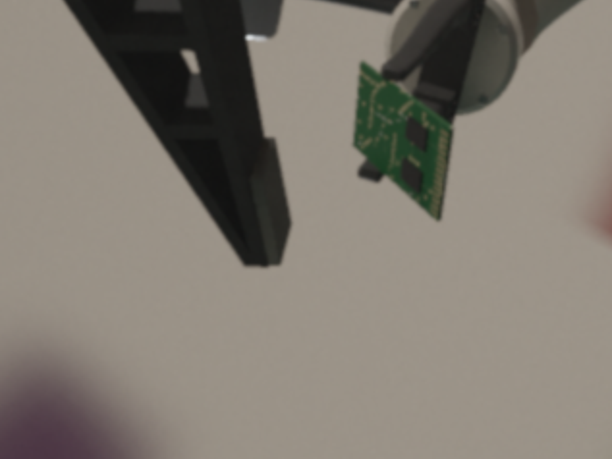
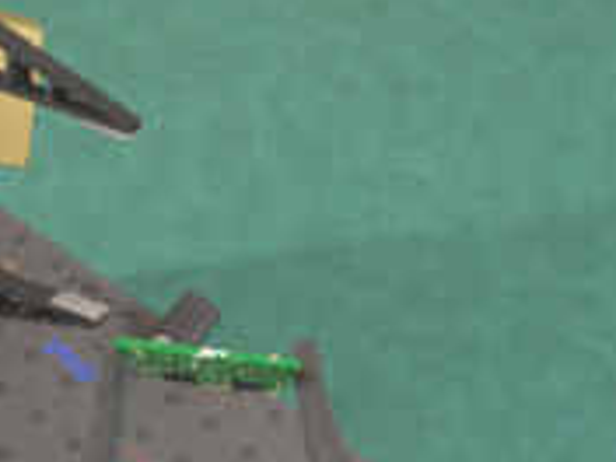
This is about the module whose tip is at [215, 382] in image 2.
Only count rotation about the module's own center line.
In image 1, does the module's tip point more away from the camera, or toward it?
Toward

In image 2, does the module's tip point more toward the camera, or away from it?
Away

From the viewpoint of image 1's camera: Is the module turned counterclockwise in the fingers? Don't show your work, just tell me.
Yes

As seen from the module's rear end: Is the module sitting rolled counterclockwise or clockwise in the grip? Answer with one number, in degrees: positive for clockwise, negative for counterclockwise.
9.1

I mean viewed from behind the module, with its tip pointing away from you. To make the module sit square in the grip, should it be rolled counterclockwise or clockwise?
Counterclockwise
